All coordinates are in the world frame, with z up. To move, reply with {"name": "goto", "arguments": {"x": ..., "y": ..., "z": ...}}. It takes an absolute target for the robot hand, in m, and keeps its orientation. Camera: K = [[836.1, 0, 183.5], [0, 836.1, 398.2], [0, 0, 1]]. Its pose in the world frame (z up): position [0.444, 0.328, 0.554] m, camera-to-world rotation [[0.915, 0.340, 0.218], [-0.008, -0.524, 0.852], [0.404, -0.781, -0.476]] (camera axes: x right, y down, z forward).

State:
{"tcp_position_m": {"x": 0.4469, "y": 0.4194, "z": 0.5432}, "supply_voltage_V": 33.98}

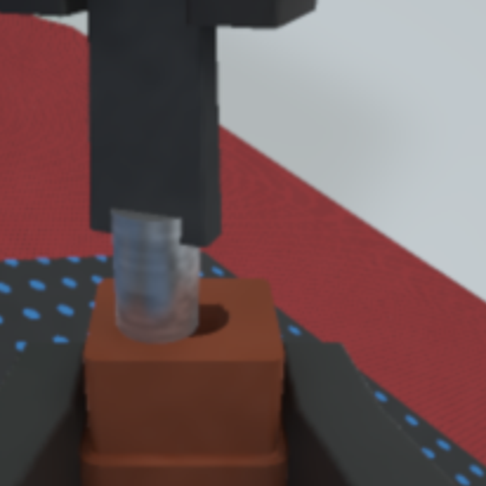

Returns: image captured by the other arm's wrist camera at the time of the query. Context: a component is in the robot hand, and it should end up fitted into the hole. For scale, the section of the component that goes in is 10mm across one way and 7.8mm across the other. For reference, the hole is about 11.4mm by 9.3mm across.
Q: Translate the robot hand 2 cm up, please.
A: {"name": "goto", "arguments": {"x": 0.4469, "y": 0.4194, "z": 0.5632}}
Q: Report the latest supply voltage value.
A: 33.98 V
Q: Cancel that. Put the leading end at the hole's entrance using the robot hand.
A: {"name": "goto", "arguments": {"x": 0.4500, "y": 0.4223, "z": 0.5443}}
